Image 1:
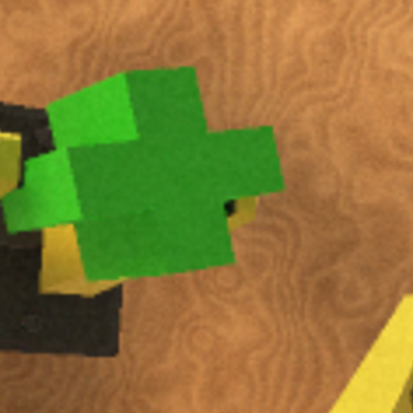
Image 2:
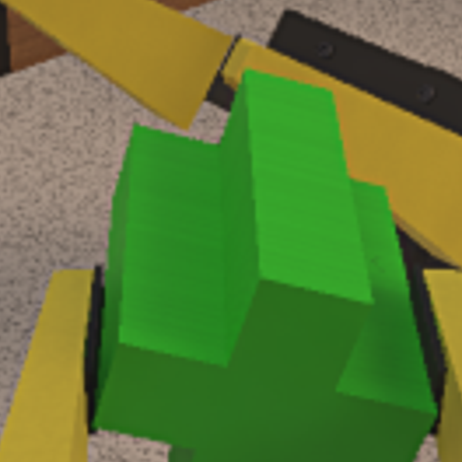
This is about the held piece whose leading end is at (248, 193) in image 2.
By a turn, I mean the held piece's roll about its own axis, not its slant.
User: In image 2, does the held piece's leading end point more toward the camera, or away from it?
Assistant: away
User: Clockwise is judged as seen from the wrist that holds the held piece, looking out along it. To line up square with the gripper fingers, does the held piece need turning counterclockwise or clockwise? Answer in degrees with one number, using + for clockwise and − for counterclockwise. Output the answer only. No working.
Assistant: -15.8
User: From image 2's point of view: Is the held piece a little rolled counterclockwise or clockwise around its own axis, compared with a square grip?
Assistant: clockwise
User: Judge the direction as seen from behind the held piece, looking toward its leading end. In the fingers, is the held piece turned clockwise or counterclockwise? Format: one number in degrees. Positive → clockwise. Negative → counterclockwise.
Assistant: 15.8
